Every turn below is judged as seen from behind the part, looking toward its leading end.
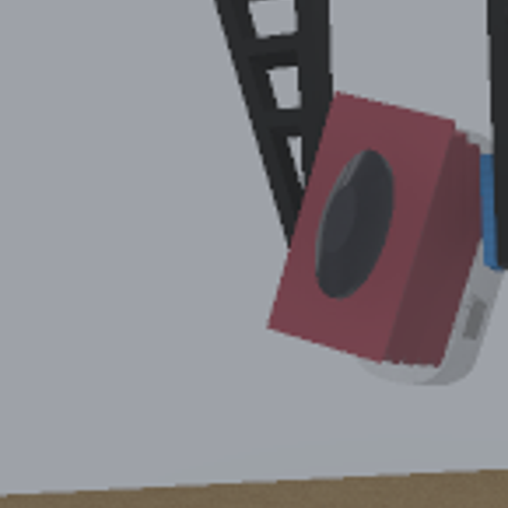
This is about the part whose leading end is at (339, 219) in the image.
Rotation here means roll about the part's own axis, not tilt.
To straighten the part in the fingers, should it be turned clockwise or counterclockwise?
clockwise
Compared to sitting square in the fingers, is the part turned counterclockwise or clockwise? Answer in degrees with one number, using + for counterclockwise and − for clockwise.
20
